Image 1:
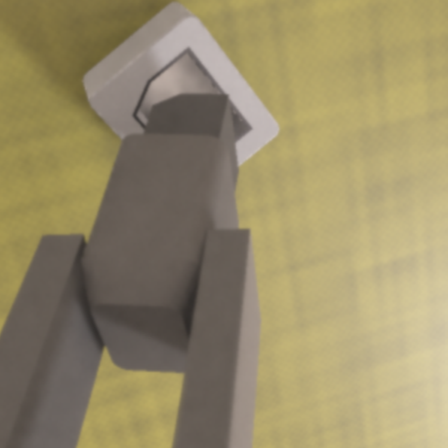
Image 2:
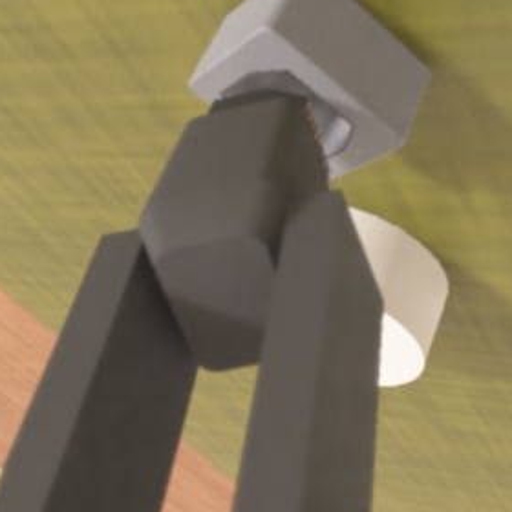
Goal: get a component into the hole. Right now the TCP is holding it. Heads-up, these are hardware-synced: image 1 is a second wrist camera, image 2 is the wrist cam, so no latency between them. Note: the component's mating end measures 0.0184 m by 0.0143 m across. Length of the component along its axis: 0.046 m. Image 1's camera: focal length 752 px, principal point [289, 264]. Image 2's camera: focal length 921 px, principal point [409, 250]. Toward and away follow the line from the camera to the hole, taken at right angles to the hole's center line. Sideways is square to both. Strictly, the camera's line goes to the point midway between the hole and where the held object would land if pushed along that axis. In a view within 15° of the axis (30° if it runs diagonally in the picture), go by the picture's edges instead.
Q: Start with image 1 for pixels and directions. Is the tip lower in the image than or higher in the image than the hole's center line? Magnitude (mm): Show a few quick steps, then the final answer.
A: Tip at [196, 132], hole at [189, 116]
Gap along the axis ≈ 7.0 mm
Pushed straight in, it lands at [189, 122]
Its miss has a component of 5.8 px toward the bottom of the picture
Scale that way ≈ 5.06 px/mm
Offset = 5.8 / 5.06 = 1.1 mm
Answer: Lower, 1.1 mm
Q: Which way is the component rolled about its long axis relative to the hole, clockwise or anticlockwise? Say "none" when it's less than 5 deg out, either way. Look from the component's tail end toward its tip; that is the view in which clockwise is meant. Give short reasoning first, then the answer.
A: Across its tip, its midline runs from [158, 131] to [234, 133]
Matched to the hole, that would run from [167, 146] to [227, 118]
So it's rolled about 30° clockwise
Answer: Clockwise
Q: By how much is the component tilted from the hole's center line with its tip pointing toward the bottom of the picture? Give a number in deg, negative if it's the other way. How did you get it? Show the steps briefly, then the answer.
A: Tip at [196, 132]
30 mm back along its center line: [166, 256]
If it were straight, that would be at [236, 190]
The difference has a component of 68.8 px toward the bottom of the picture
At about 5.84 px/mm, that's 68.8 / 5.84 = 11.8 mm
Its tail end leans asin(11.8 / 30) = 23° that way, so its tip points toward the top of the picture
Answer: -23
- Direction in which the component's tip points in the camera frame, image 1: [0.08, -0.77, 0.63]
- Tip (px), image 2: [275, 142]
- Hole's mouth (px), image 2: [293, 115]
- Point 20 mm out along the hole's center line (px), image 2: [246, 212]
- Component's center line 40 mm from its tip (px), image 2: [237, 278]
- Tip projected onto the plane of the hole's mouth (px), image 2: [291, 110]
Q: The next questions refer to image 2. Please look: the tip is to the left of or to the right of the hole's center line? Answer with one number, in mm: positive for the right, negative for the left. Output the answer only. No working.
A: -0.6
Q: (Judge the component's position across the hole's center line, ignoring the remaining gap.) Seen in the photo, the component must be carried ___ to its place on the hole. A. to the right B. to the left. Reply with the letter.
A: A
